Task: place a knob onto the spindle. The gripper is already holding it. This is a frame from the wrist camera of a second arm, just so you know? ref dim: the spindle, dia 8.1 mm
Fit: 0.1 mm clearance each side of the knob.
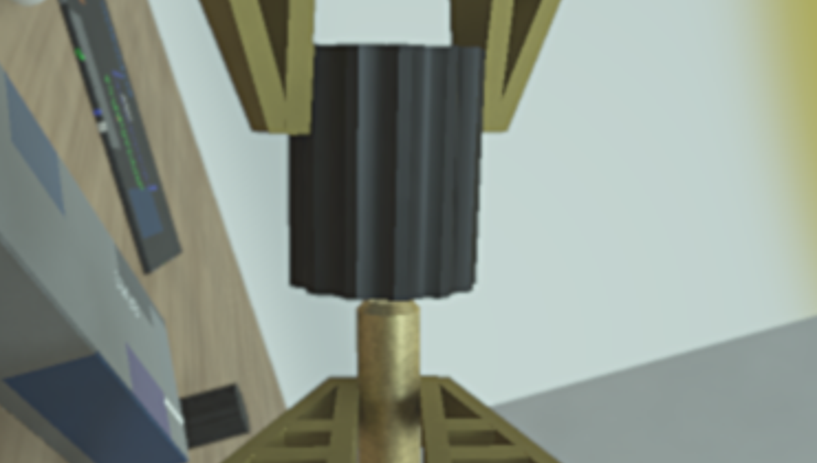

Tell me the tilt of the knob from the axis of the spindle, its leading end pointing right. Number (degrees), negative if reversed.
-1
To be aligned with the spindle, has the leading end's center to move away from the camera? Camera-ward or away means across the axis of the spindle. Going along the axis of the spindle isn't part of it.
yes
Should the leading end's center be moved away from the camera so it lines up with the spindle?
yes
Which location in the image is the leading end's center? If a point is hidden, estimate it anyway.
(382, 282)
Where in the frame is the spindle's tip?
(388, 298)
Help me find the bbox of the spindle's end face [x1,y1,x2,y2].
[365, 293, 410, 303]
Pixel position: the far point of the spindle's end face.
(388, 293)
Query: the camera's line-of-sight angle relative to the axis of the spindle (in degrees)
77
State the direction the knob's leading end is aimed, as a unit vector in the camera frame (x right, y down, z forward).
[-0.02, 0.97, 0.26]
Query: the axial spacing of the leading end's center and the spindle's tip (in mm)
6
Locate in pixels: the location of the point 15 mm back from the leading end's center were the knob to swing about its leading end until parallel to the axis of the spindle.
(380, 128)
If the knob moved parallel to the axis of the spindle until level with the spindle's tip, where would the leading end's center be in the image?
(382, 342)
